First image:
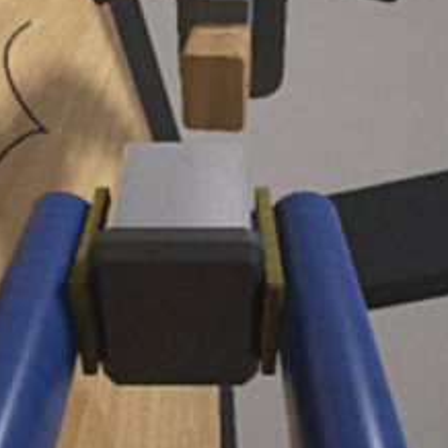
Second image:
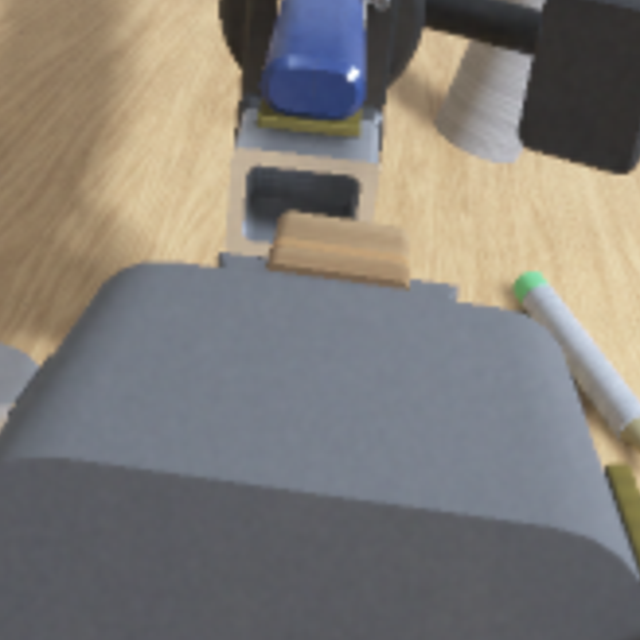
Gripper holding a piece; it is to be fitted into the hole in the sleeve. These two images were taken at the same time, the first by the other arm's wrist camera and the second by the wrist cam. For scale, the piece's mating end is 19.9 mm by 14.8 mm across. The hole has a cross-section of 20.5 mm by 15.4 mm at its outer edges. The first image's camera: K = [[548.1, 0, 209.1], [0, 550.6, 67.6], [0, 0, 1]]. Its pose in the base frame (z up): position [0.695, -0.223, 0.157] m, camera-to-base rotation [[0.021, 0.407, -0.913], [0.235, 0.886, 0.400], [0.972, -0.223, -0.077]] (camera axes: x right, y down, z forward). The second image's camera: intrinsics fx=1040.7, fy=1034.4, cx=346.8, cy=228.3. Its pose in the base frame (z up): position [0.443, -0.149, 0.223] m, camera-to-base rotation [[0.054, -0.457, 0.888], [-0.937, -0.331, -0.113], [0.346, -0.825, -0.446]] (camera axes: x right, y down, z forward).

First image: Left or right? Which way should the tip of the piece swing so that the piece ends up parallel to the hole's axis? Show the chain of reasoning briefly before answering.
Tip at (212, 94)
50 mm back along its center line: (230, 22)
If it were straight, that would be at (211, 14)
The difference has a component of 19.2 px right
At about 3.23 px/mm, that's 19.2 / 3.23 = 5.9 mm
Its tail end leans asin(5.9 / 50) = 7° that way, so its tip points left
So: Right
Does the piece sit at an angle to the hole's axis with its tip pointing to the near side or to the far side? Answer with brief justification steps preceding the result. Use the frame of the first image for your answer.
Tip at (212, 94)
50 mm back along its center line: (230, 22)
If it were straight, that would be at (211, 14)
The difference has a component of 7.1 px to the far side
At about 3.04 px/mm, that's 7.1 / 3.04 = 2.3 mm
Its tail end leans asin(2.3 / 50) = 3° that way, so its tip points to the near side
So: Near side
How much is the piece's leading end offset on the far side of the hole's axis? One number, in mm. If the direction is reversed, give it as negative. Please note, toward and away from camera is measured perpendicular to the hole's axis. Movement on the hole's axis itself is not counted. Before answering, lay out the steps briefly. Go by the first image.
The first image: tip at (212, 94), hole at (185, 201)
The second image: tip at (339, 261), hole at (300, 209)
Let g be the gap along the axis, d the offset away from the first image's camera, and s the offset to the right in the first image
s ≈ 5.0 mm
In the first image it looks 23.8 mm out along the axis: 0.65 g - 0.76 d + 0.03 s = 23.8
In the second image it looks 6.9 mm across the axis (right is positive): -1.0 d - 0.03 s = 6.9
Solving: g = 28.1 mm, d = -7.0 mm
So: -7.0
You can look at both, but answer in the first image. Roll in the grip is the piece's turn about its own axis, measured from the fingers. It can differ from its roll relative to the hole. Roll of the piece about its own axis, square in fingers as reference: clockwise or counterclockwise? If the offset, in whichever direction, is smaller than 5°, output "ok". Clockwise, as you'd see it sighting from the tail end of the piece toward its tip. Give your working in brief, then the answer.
Across its tip, its midline runs from (182, 93) to (243, 95)
Square in the fingers, that would run from (182, 89) to (243, 99)
So it's rolled about 7° clockwise
So: Clockwise
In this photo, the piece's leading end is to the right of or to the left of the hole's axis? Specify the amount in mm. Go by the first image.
Right, 5.0 mm
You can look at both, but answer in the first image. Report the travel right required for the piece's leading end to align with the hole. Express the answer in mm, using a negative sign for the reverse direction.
-5.0
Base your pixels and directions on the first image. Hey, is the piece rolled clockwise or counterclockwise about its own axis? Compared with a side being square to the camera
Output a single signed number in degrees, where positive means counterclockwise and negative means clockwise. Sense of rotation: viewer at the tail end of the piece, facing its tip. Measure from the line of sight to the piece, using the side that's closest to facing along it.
-13
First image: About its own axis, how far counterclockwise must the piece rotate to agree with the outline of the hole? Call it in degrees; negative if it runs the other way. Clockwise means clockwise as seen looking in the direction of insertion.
1
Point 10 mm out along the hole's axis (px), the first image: (187, 168)
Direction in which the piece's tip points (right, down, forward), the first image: [-0.12, 0.40, -0.91]
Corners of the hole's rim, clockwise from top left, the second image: (247, 164), (362, 176), (352, 252), (241, 240)
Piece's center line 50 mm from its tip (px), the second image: (316, 423)
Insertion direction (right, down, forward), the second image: [0.01, -0.44, 0.90]
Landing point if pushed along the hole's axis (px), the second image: (342, 187)
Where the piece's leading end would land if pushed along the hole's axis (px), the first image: (213, 171)
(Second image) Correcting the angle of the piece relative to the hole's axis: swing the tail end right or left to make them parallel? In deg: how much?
Right, 3°
